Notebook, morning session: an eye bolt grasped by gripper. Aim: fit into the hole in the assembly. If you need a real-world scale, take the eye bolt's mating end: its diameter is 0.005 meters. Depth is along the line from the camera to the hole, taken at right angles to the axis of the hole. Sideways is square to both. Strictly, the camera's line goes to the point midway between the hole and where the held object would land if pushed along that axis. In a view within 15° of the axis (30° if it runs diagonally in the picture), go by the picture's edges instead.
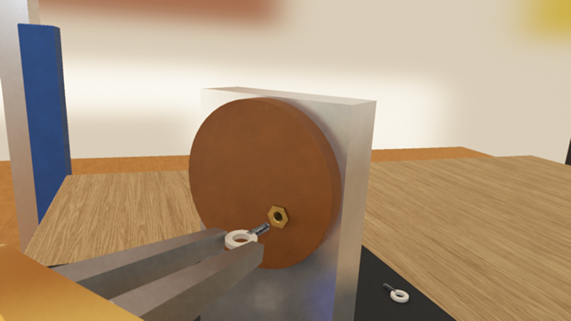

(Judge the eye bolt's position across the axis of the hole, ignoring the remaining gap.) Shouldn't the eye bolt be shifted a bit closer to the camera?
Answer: Yes
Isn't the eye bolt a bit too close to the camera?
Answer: No
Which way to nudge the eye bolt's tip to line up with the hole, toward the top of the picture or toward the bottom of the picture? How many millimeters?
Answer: Up, 1.5 mm
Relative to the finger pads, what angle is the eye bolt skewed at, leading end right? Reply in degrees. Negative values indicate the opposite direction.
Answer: 7.9
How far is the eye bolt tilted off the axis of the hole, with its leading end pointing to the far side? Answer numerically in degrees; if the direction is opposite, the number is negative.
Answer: -7.6
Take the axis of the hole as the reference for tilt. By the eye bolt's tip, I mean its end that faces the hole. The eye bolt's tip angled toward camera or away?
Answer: toward
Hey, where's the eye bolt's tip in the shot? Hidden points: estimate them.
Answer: [266, 226]
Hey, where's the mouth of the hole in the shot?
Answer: [277, 217]
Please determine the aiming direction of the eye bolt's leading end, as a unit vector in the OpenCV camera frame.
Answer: [0.61, -0.24, 0.76]
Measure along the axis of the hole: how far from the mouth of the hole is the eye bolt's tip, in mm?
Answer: 9.5 mm
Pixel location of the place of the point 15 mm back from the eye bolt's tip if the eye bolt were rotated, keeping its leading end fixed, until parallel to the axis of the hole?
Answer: [250, 235]
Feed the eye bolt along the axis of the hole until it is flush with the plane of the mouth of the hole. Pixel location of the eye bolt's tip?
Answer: [275, 221]
